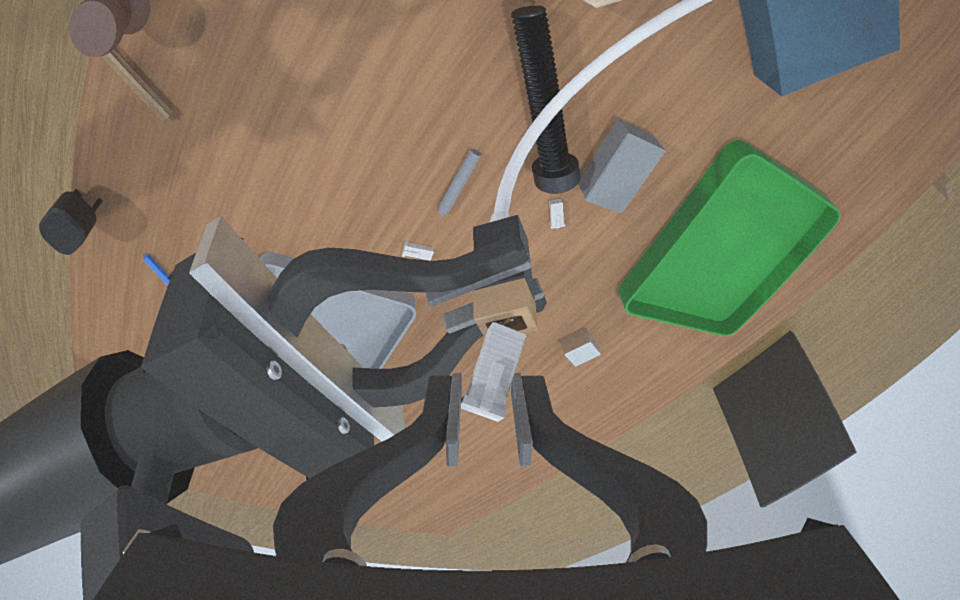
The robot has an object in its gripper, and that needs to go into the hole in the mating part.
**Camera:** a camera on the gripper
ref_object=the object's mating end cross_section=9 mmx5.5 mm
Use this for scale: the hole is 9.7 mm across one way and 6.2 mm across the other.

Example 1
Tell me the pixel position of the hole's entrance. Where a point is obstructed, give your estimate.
(506, 326)
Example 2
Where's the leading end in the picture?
(507, 331)
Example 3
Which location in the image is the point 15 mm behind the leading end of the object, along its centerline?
(489, 385)
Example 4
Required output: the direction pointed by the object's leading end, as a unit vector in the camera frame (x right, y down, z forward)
[0.30, -0.84, 0.44]
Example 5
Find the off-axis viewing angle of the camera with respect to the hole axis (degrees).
53
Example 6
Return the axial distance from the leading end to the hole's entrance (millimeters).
1.9
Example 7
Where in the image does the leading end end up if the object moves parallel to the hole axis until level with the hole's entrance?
(506, 325)
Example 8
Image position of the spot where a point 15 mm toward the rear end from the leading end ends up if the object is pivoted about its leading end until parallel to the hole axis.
(510, 382)
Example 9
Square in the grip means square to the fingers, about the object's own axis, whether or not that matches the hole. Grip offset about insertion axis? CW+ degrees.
+13°
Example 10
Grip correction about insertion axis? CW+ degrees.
-13°
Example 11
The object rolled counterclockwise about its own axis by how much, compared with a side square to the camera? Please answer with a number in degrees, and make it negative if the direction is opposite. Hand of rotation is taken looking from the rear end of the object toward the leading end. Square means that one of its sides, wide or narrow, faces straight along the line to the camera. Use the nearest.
-9
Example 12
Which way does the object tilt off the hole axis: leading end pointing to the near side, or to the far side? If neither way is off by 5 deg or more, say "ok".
Near side
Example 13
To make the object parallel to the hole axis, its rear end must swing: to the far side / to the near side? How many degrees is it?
11 deg to the near side
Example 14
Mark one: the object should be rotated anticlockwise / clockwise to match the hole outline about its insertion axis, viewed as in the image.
anticlockwise
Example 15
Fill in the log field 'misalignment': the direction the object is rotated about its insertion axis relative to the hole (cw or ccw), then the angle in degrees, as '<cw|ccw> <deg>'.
cw 35
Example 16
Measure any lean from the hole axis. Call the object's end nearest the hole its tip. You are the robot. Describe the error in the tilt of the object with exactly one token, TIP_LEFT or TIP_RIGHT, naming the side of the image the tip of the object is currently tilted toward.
TIP_RIGHT
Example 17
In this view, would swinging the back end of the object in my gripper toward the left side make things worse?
Yes
